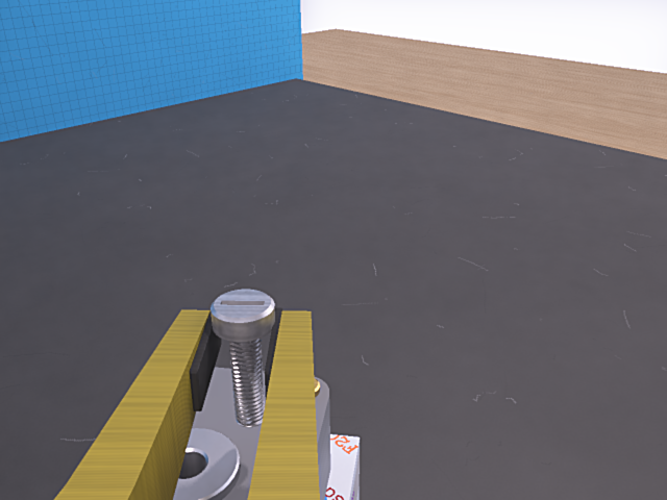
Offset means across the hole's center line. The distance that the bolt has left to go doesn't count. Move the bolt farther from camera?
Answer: No

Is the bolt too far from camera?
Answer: Yes

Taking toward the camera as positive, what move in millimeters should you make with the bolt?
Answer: 1.9 mm

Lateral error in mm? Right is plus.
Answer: 13.0 mm

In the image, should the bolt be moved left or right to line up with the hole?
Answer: Left

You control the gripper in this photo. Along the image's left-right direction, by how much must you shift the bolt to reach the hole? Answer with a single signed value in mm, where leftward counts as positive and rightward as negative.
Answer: +13.0 mm
